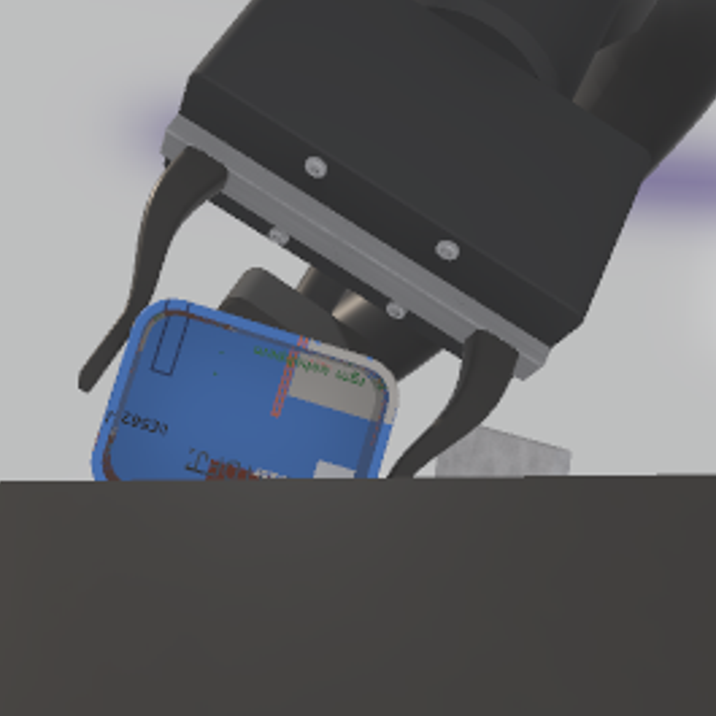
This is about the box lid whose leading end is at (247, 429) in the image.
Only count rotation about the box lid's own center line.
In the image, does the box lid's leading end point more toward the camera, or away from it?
toward
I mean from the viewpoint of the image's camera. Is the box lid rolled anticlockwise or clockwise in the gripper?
anticlockwise
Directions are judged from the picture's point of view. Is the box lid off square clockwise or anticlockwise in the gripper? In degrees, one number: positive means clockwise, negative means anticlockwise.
-15
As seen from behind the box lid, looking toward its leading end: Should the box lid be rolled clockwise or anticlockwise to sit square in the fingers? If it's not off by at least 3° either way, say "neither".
anticlockwise
